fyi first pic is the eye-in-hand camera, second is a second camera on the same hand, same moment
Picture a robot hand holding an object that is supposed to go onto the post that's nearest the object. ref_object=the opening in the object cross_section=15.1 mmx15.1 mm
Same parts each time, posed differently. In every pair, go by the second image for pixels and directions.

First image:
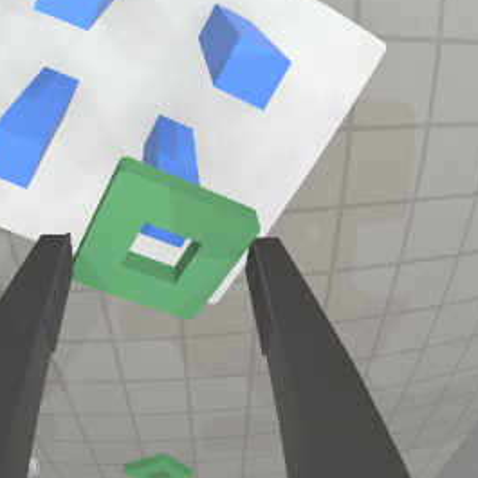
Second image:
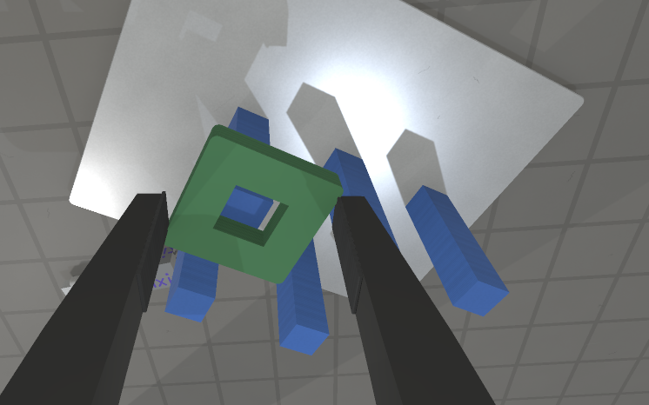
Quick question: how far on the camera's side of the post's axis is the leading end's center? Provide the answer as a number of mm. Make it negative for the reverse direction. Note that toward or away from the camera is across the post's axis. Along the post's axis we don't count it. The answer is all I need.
4.3
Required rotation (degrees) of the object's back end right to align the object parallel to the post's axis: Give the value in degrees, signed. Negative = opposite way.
-0.4
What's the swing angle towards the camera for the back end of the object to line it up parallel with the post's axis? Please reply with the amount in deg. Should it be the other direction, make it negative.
-2.3
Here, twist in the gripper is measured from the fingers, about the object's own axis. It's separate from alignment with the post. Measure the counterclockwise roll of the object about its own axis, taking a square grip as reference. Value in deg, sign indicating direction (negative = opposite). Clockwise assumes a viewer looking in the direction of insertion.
-24.4
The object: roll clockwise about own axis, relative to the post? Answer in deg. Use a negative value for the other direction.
0.4
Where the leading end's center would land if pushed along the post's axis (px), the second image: [250, 199]

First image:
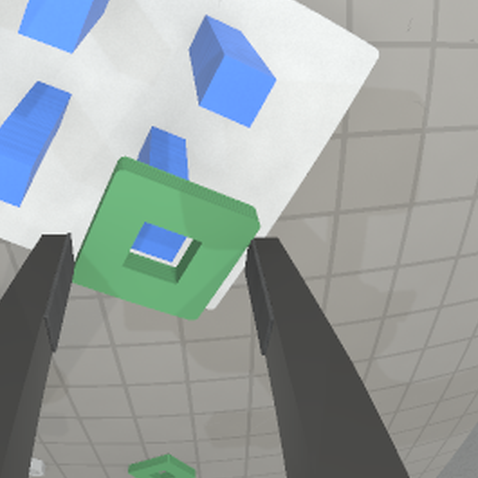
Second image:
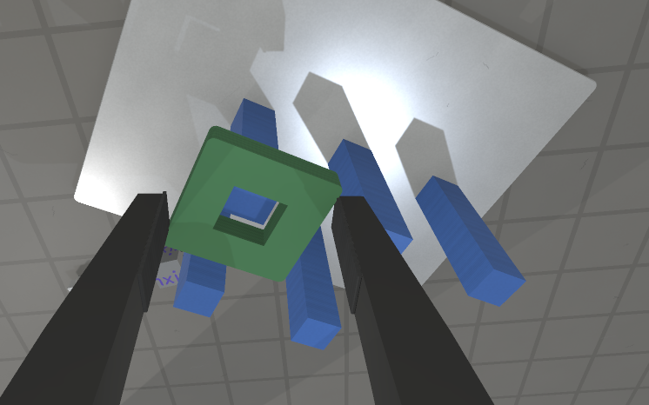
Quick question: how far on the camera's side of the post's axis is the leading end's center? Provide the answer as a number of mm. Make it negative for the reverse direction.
0.0
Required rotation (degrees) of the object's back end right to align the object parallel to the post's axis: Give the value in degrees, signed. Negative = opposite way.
0.0
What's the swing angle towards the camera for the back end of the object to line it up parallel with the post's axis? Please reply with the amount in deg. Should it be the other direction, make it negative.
-0.2
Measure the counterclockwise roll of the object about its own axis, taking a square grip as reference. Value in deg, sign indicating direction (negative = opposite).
-23.0
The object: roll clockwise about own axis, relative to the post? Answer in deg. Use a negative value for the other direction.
0.0
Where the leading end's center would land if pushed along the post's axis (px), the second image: [249, 201]

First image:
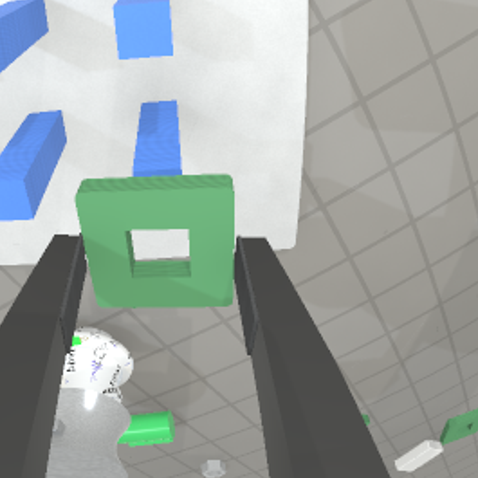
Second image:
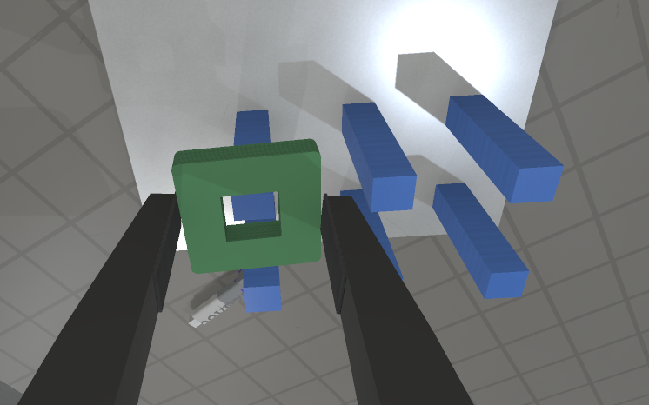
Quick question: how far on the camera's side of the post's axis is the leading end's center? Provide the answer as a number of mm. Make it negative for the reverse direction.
8.1
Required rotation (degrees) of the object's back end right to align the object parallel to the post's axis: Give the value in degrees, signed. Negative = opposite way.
-3.4
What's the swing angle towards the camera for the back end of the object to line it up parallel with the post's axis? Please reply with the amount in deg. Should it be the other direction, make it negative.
-0.3
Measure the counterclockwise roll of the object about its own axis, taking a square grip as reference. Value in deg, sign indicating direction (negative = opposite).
5.2
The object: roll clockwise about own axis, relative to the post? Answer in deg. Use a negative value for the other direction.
0.2
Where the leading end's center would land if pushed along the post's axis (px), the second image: [250, 181]

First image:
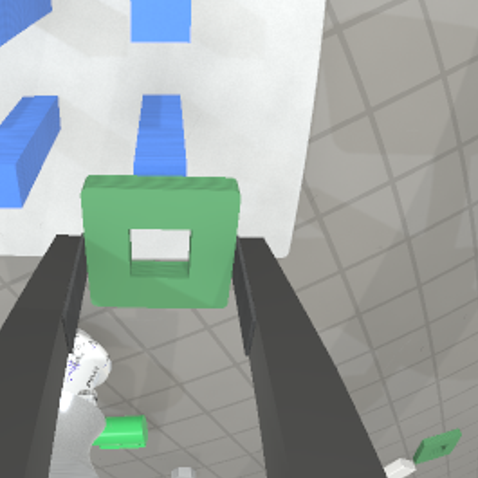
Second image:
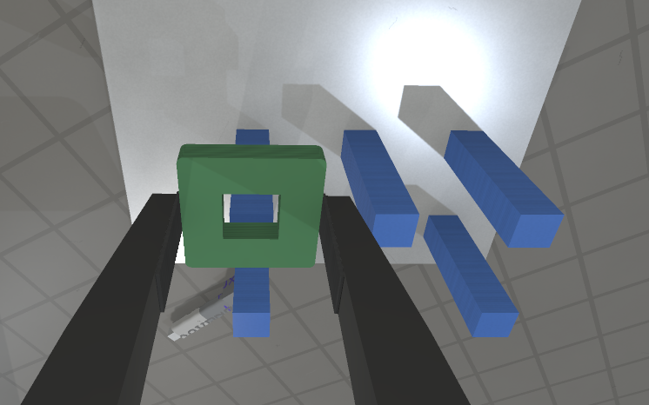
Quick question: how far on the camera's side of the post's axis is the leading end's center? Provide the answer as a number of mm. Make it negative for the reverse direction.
13.2
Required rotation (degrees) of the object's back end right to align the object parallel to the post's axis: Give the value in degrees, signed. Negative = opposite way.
-0.5
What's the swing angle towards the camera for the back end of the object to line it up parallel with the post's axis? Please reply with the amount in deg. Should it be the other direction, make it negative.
0.5
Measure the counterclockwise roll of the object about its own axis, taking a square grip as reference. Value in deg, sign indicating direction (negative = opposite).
0.0
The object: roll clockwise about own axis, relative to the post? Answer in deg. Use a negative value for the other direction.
0.6
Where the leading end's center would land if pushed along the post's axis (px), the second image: [251, 194]

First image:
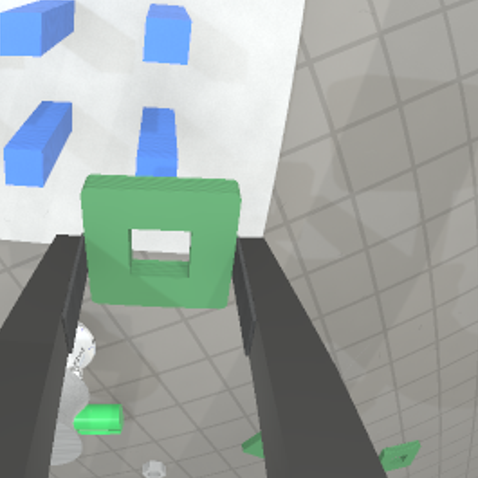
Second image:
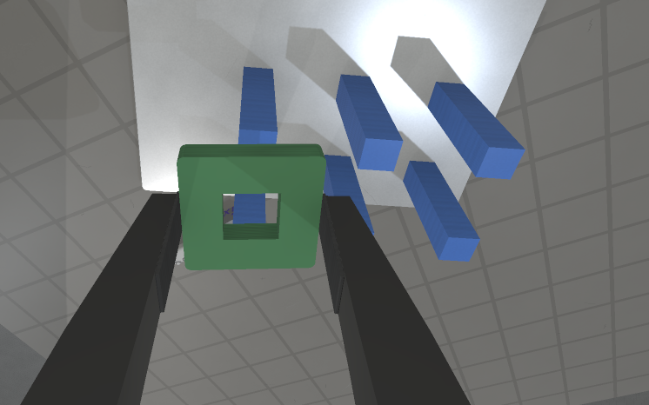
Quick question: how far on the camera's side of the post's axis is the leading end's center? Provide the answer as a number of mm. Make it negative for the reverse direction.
2.2
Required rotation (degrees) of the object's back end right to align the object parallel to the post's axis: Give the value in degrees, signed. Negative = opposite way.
-2.6
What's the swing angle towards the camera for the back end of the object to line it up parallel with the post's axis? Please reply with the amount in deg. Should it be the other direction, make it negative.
-4.5
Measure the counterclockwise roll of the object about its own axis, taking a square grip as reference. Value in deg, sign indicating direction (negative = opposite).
0.0
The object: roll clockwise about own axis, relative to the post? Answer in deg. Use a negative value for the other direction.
-3.5
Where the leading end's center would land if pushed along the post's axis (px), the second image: [251, 141]

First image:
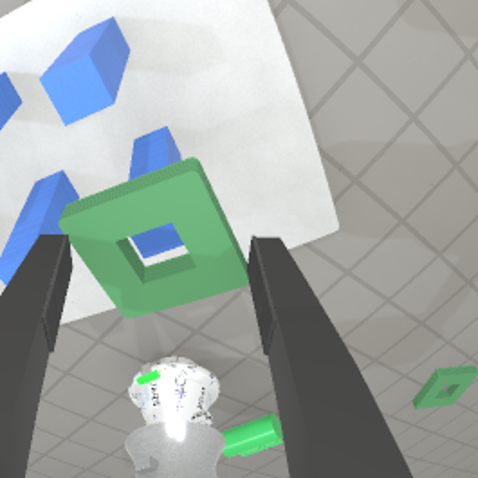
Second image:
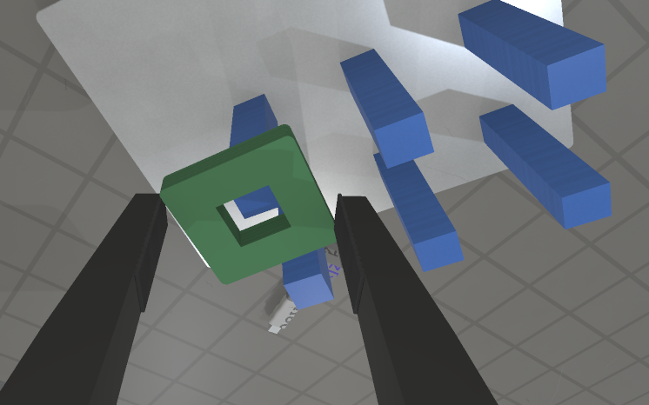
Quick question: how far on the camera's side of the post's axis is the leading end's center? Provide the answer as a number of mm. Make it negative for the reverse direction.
-0.5
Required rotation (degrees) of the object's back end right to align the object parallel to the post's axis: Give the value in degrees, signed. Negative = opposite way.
-3.5
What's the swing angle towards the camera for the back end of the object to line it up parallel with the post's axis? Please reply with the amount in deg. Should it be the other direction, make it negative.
-1.4
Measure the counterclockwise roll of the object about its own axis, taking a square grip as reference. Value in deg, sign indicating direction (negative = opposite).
25.9
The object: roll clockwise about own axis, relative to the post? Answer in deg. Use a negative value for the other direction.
-0.8
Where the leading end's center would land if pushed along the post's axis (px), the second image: [252, 196]
